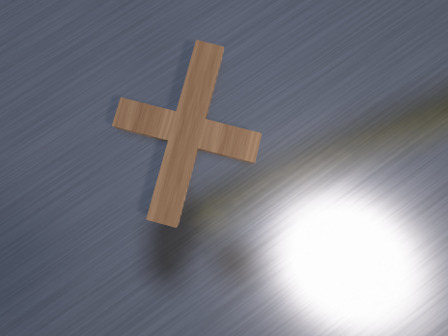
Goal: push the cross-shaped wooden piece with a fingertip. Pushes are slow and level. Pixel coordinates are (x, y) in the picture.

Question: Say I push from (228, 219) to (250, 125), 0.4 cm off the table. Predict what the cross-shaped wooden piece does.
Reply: It slides, and turns counterclockwise by about 35° (seen from above).

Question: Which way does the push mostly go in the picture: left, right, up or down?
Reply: up
